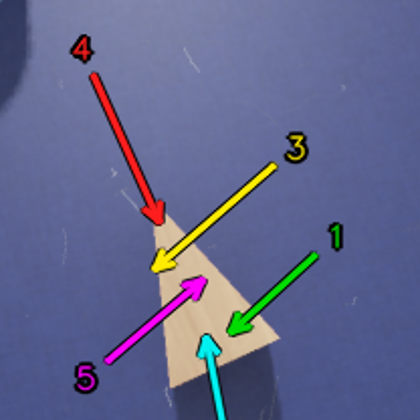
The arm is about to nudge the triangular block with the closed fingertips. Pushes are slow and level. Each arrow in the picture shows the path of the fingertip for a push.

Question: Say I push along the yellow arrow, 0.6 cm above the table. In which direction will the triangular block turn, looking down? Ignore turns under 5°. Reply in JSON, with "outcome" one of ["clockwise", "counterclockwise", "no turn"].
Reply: {"outcome": "counterclockwise"}
